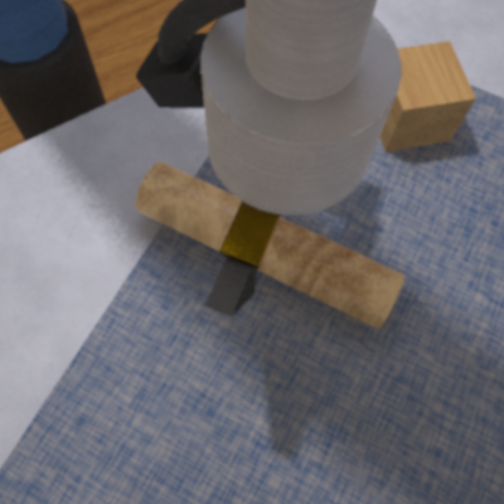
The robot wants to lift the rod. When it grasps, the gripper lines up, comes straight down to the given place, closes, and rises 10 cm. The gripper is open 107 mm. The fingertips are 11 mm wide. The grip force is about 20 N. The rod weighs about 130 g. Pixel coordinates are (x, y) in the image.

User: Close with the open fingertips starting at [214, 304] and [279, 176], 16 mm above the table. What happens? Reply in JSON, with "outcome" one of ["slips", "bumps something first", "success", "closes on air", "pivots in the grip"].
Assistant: {"outcome": "success"}
